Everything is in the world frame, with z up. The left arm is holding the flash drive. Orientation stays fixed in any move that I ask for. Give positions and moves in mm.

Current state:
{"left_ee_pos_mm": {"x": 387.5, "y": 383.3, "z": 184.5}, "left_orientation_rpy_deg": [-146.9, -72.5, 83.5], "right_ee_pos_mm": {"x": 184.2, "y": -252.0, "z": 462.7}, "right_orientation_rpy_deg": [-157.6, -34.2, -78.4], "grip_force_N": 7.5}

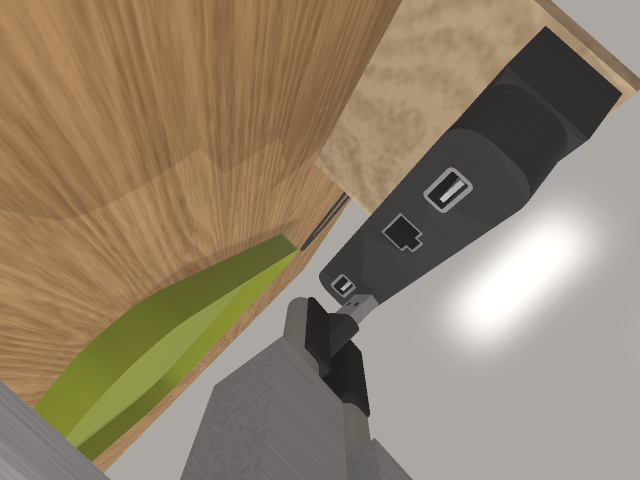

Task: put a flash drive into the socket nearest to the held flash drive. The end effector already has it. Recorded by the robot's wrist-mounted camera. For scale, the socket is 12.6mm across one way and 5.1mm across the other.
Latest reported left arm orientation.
[-146.9, -72.5, 83.5]

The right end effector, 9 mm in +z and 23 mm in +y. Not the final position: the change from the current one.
{"x": 0.0, "y": 23.0, "z": 9.0}
